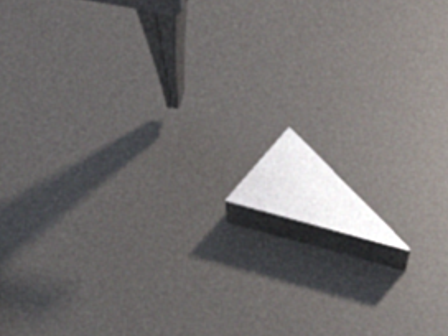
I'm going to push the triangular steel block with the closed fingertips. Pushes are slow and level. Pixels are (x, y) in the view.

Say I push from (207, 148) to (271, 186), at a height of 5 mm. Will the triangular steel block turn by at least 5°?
No.
